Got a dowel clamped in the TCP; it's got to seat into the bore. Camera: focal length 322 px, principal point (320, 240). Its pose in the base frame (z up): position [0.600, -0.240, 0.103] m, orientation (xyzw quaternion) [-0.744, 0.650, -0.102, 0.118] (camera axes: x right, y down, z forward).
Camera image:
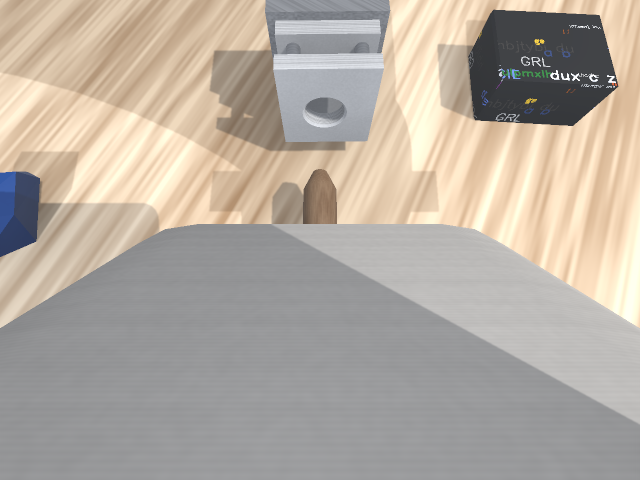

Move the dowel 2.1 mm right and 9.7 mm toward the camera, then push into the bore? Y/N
Yes. It's already straight, so go ahead.

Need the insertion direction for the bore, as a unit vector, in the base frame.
[0.99, 0.15, 0.00]

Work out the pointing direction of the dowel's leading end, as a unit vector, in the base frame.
[0.99, 0.13, 0.02]

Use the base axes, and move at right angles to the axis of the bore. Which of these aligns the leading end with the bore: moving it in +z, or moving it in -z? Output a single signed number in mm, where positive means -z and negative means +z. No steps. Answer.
-9.8
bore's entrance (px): (324, 113)
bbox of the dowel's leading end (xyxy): [312, 169, 327, 176]
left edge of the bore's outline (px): (304, 113)
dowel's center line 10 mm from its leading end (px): (320, 196)
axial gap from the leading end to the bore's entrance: 19.1 mm
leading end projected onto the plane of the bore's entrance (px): (319, 130)
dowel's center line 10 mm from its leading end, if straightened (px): (320, 196)
